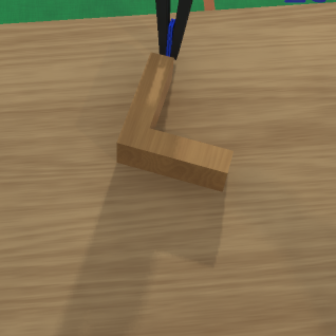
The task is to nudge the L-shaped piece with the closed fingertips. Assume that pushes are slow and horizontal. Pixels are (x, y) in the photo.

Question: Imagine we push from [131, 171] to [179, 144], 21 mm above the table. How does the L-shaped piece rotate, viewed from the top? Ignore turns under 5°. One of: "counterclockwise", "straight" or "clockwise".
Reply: counterclockwise
